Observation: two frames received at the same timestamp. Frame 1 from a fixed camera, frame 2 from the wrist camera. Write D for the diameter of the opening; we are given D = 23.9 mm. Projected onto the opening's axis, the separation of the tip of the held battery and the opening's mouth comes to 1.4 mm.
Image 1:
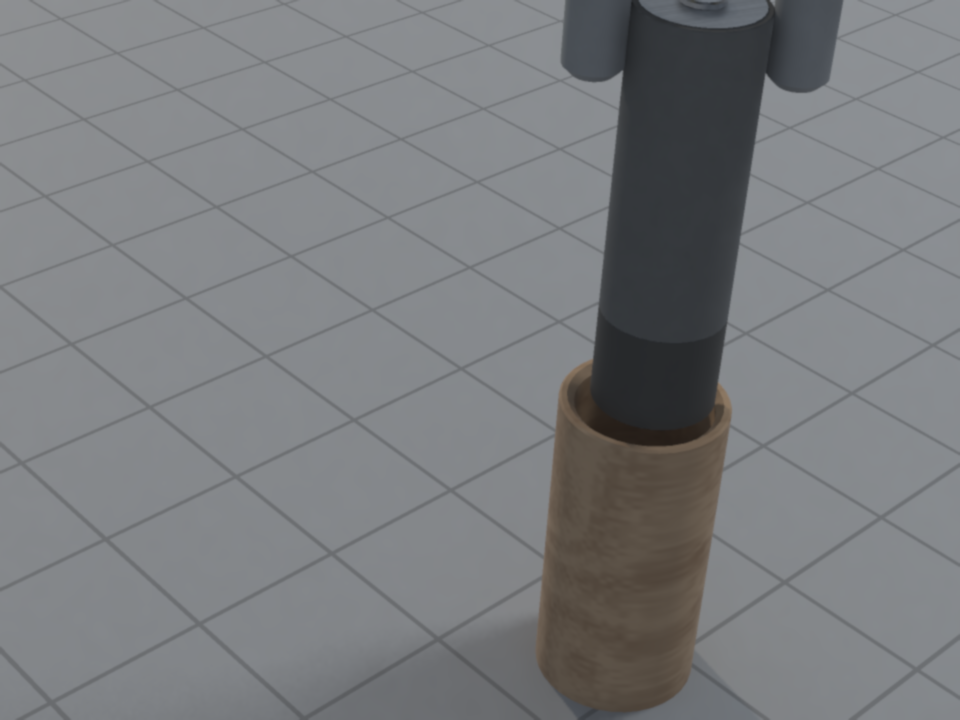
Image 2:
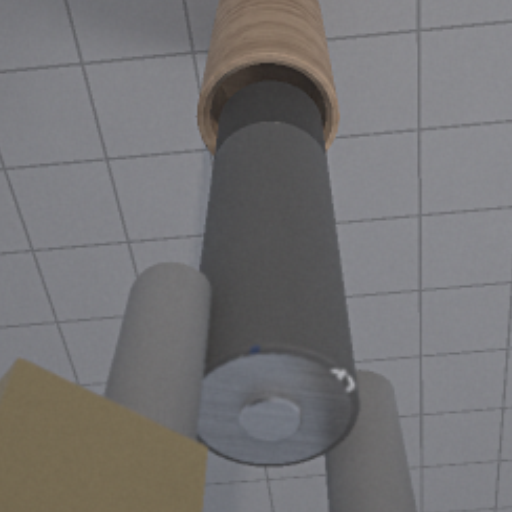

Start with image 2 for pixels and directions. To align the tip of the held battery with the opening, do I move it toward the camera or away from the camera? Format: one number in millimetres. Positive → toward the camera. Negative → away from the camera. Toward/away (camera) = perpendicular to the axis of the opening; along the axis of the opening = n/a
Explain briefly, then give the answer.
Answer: Image 2: leading end at (270, 127), opening at (268, 119)
Image 1: leading end at (652, 394), opening at (645, 399)
Let g be the gap along the axis, d the offset away from image 2's camera, and s the offset to the right in image 2
s ≈ 0.5 mm
In image 2 it looks 1.5 mm out along the axis: 0.47 g + 0.88 d = 1.5
In image 1 it looks 0.9 mm out along the axis: 0.82 g - 0.41 d + 0.4 s = 0.9
Solving: g = 1.3 mm, d = 1.0 mm
Answer: 1.0

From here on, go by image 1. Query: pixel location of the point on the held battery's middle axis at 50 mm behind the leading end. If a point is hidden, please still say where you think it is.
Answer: (687, 125)

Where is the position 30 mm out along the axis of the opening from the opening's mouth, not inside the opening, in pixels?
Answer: (664, 245)

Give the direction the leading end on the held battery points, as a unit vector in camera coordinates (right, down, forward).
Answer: [-0.05, 0.83, 0.56]

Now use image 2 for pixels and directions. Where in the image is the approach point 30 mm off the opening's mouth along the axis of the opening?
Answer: (267, 203)

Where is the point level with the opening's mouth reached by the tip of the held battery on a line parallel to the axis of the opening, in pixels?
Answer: (270, 123)

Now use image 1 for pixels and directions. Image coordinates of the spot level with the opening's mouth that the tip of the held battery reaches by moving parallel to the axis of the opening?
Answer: (651, 401)
